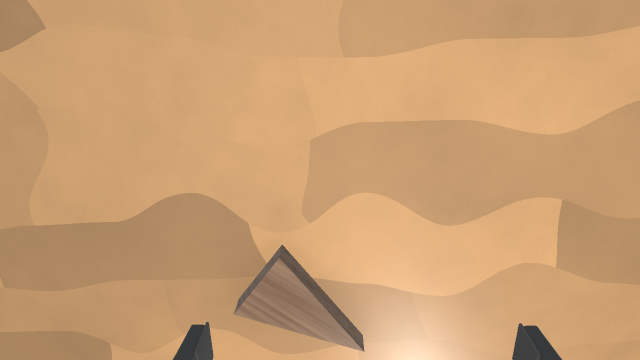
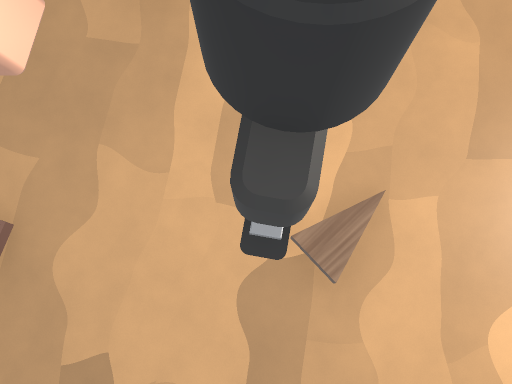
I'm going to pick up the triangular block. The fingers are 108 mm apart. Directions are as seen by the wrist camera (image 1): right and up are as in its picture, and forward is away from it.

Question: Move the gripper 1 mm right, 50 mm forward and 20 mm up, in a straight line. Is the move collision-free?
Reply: Yes.
